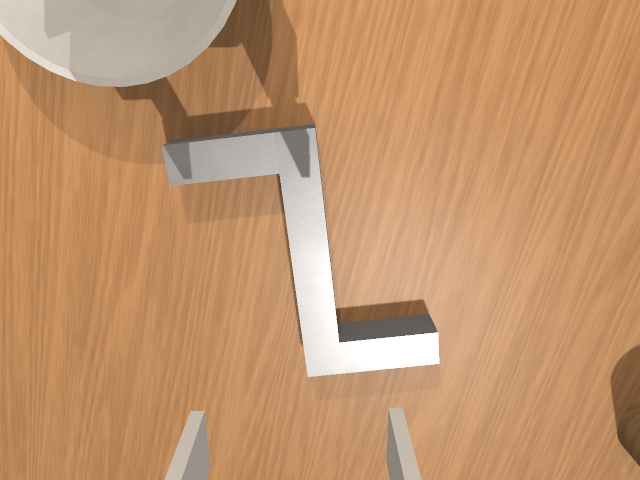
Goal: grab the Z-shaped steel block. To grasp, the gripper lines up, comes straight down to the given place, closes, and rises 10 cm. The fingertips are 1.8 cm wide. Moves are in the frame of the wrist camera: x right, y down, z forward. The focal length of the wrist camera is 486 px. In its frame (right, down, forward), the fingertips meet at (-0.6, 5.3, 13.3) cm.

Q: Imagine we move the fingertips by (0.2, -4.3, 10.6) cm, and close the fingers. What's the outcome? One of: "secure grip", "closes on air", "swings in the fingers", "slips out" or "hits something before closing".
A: closes on air

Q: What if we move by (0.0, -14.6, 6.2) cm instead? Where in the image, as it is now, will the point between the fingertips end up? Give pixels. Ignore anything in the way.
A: (304, 8)

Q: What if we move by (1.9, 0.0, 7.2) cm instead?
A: (350, 366)

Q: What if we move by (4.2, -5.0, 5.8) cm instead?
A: (411, 248)

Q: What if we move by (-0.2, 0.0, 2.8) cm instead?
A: (294, 401)

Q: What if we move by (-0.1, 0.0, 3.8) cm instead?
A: (299, 391)

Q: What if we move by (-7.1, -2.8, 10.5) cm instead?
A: (163, 290)

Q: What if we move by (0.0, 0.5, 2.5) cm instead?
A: (301, 417)
